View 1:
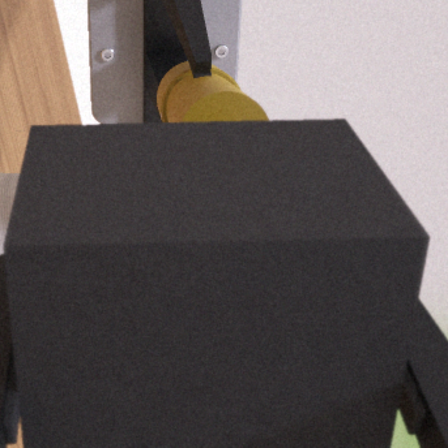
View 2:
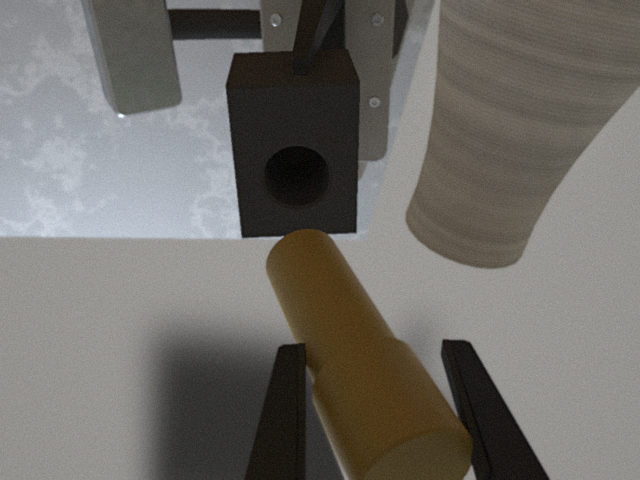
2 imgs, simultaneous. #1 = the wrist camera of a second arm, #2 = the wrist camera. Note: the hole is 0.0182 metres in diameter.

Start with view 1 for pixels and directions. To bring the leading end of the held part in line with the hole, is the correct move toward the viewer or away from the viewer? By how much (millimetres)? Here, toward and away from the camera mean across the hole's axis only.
toward, 2.2 mm
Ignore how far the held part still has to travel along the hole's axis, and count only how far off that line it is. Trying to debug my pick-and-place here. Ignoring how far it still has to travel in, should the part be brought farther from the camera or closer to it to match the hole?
Closer
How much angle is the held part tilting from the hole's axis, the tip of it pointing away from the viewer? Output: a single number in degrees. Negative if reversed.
-15
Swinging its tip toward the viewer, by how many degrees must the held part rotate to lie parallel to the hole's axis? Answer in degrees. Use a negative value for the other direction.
-15
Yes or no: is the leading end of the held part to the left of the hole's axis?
no
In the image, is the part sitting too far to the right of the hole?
Yes
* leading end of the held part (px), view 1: [225, 137]
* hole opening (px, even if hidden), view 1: [207, 218]
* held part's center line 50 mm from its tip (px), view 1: [198, 103]
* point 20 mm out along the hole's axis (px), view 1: [193, 160]
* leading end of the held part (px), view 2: [302, 261]
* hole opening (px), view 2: [296, 178]
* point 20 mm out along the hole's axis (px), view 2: [298, 214]
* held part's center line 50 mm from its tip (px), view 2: [389, 425]
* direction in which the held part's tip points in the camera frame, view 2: [-0.31, -0.52, 0.80]
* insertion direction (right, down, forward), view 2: [-0.06, -0.54, 0.84]
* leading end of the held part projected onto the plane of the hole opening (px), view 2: [298, 200]
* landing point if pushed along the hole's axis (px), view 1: [253, 219]
